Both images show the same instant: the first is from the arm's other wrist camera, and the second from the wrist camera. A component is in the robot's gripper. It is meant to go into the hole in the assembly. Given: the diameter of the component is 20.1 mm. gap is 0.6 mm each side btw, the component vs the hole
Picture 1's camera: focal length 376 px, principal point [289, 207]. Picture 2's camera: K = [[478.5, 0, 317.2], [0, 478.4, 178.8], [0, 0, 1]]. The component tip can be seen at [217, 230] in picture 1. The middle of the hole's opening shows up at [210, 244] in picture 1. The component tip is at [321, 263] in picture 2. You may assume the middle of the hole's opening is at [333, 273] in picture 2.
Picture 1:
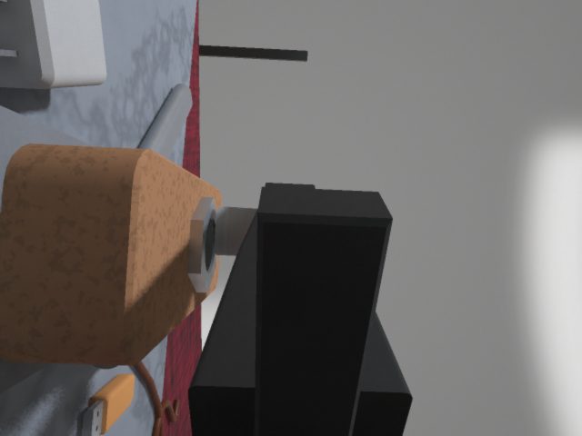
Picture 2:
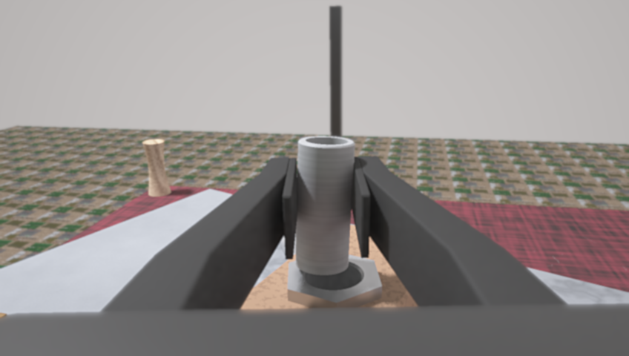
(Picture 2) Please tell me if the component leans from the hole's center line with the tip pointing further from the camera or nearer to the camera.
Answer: Nearer
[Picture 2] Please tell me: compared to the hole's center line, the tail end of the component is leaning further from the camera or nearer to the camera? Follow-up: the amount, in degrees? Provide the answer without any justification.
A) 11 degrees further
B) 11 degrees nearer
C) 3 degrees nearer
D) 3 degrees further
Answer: D
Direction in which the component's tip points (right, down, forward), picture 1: [-0.99, -0.07, -0.09]
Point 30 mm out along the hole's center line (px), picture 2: [332, 197]
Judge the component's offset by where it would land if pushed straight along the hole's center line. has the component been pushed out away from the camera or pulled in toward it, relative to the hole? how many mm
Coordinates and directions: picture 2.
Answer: pushed out away from the camera, 5 mm
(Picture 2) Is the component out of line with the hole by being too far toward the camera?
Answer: No
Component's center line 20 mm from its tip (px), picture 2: [323, 213]
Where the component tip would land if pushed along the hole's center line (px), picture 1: [212, 230]
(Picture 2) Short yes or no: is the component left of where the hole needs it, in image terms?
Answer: Yes
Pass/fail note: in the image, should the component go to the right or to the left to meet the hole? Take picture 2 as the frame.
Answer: To the right
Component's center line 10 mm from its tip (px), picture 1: [241, 231]
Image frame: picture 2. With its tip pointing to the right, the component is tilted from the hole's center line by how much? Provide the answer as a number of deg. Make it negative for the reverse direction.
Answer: -3
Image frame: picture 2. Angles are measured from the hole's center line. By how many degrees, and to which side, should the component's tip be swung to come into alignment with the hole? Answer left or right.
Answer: 3 degrees, right
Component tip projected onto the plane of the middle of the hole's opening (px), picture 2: [321, 267]
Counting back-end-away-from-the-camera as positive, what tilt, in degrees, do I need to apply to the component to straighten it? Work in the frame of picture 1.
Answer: -4 degrees
